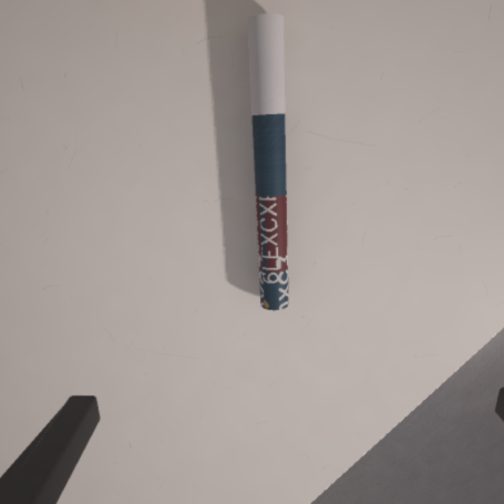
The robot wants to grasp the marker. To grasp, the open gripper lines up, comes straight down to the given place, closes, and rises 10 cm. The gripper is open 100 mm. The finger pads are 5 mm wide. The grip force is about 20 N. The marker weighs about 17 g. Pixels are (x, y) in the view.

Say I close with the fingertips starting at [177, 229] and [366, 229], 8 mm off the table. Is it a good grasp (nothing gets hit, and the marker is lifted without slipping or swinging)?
Yes.
